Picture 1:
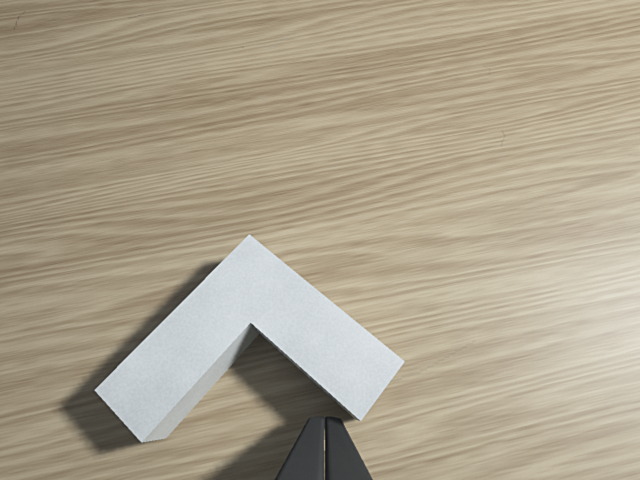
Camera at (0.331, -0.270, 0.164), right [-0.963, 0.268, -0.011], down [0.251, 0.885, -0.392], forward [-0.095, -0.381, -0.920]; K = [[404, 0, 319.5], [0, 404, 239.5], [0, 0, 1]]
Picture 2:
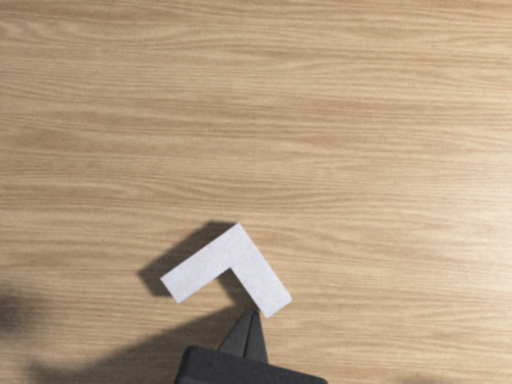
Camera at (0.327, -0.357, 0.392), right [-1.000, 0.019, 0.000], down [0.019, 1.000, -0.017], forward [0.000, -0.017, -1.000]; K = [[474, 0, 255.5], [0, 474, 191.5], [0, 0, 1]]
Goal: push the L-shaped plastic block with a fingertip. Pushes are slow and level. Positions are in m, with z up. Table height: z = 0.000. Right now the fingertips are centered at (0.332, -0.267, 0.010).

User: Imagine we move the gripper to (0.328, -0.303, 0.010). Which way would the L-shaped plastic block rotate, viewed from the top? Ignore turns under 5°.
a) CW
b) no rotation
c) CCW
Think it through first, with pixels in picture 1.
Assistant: The push goes from (324, 423) to (308, 319).
In picture 1, it goes mostly up.
The center of mass is at (255, 338).
The push's line passes right of the center of mass.
Pushing up, right of the center of mass, turns it counterclockwise.
Answer: c
